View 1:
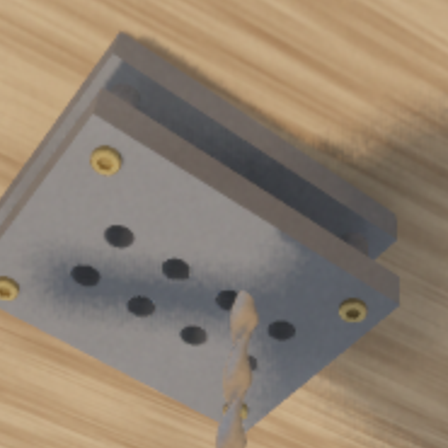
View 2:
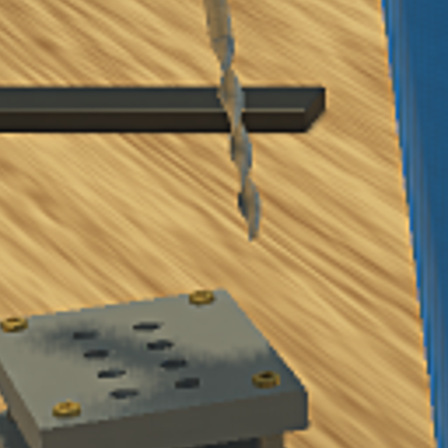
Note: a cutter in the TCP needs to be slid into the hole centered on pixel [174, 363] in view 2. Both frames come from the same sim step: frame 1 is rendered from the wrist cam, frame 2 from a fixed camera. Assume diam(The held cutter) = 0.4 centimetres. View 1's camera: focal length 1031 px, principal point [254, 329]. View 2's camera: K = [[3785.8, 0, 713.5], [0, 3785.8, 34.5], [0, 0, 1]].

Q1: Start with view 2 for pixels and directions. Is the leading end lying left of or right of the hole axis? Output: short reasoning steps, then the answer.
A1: Leading end at [254, 236], hole at [174, 363]
Gap along the axis ≈ 18.4 mm
Pushed straight in, it lands at [261, 336]
Its miss has a component of 89.0 px right
Scale that way ≈ 5.87 px/mm
Offset = 89.0 / 5.87 = 15.2 mm
=> right

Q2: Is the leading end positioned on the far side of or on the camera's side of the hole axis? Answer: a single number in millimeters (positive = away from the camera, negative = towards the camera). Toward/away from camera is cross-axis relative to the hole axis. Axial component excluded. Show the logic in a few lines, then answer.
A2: View 2: leading end at [254, 236], hole at [174, 363]
View 1: leading end at [246, 299], hole at [229, 301]
Let g be the gap along the axis, d the offset away from view 2's camera, and s the offset to the right in view 2
s ≈ 15.2 mm
In view 2 it looks 20.7 mm out along the axis: 0.95 g + 0.33 d = 20.7
In view 1 it looks 2.3 mm across the axis (right is positive): -0.74 d + 0.67 s = 2.3
Solving: g = 18.1 mm, d = 10.7 mm
=> 10.7

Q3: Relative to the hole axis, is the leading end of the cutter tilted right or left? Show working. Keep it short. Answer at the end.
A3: Leading end at [254, 236]
30 mm back along its center line: [227, 74]
If it were straight, that would be at [243, 67]
The difference has a component of 16.5 px left
At about 5.93 px/mm, that's 16.5 / 5.93 = 2.8 mm
Its back end leans asin(2.8 / 30) = 5° that way, so its leading end points right
=> right

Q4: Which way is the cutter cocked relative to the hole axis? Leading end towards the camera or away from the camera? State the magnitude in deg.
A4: 5° away
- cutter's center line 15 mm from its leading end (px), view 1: [237, 386]
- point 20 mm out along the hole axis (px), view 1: [218, 390]
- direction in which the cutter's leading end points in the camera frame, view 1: [0.08, -0.79, 0.61]
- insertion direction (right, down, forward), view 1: [0.07, -0.70, 0.71]
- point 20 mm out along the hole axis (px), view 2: [166, 251]
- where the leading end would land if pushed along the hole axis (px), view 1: [255, 218]
